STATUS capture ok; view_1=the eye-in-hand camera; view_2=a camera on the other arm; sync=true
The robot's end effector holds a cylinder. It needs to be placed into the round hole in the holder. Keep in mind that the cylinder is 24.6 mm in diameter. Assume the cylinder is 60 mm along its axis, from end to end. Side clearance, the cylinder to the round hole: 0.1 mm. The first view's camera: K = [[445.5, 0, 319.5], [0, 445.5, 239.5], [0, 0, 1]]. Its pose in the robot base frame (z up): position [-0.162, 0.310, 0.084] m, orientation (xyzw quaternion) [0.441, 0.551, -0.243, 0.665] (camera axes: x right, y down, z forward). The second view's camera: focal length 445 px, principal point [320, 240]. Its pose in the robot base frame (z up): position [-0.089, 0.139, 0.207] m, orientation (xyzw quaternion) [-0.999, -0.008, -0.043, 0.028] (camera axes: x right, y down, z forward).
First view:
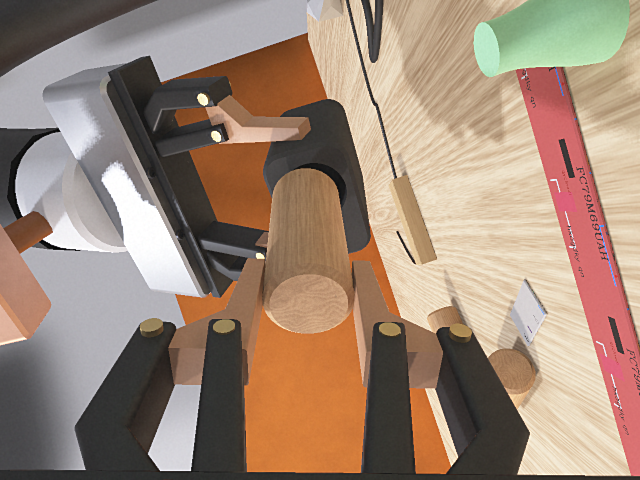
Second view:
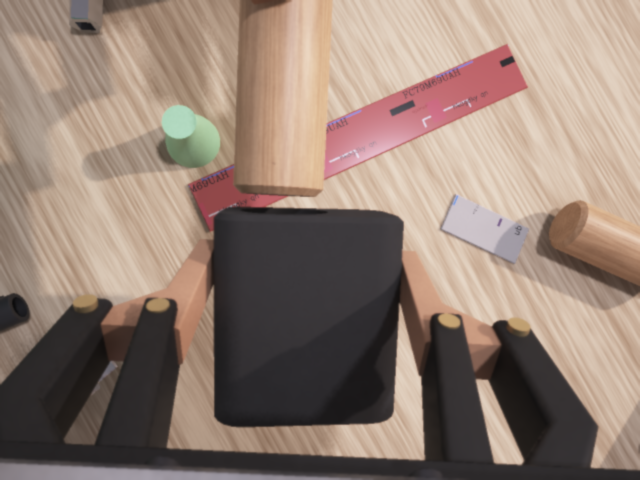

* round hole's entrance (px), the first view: [314, 193]
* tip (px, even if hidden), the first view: [305, 196]
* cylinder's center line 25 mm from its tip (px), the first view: [306, 232]
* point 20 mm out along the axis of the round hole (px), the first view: [312, 219]
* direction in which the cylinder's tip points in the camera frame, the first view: [-0.04, -0.55, 0.83]
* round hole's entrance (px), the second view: [284, 210]
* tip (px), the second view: [278, 195]
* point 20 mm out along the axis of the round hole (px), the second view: [285, 138]
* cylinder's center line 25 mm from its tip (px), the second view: [282, 102]
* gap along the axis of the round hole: 4.5 mm
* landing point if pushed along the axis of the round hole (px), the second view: [278, 211]
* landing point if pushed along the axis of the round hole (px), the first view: [306, 190]

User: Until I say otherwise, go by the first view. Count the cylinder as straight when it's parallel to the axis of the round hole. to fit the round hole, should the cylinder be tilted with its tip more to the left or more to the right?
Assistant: right

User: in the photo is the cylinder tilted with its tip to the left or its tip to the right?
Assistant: left

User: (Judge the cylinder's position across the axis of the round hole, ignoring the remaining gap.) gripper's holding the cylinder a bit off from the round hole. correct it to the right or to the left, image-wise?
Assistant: to the right

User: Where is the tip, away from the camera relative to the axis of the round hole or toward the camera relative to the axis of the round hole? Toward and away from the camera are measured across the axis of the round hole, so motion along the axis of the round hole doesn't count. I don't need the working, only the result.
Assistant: toward

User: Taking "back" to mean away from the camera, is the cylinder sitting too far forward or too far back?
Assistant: too far forward

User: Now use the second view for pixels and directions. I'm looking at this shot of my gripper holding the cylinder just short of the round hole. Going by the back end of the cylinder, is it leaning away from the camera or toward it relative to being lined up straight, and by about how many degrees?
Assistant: Away from the camera, 3°

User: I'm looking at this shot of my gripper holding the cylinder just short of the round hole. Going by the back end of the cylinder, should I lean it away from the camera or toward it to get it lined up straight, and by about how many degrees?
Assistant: Toward the camera, 3°
